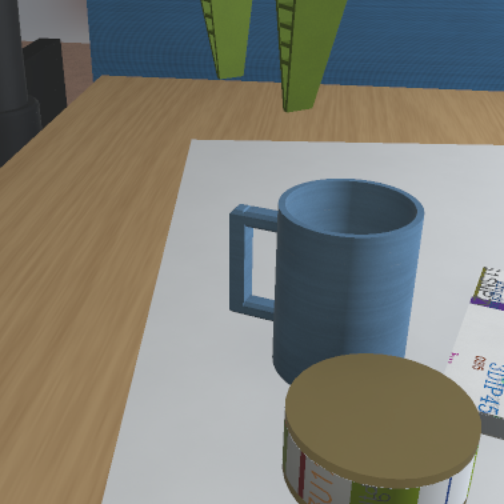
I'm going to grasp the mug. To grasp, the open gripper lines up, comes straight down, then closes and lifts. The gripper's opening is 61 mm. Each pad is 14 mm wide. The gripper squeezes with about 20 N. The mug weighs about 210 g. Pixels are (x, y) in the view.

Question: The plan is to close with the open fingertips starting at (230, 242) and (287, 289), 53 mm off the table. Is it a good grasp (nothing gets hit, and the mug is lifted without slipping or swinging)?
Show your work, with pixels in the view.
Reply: Way in: a finger hits the mug at (290, 220).
Answer: No
